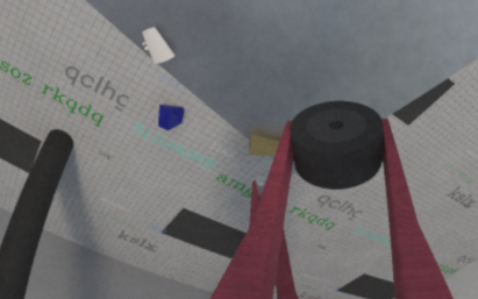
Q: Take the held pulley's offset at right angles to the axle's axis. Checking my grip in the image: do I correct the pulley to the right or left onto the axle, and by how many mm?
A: Left, 34.7 mm
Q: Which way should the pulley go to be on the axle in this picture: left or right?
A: left
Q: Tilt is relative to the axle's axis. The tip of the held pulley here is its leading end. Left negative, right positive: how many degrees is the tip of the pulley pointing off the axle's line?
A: 3°
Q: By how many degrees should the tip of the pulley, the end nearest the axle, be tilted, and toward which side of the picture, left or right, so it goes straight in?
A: 3° to the left
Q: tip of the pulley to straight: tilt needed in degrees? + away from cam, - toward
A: +17°
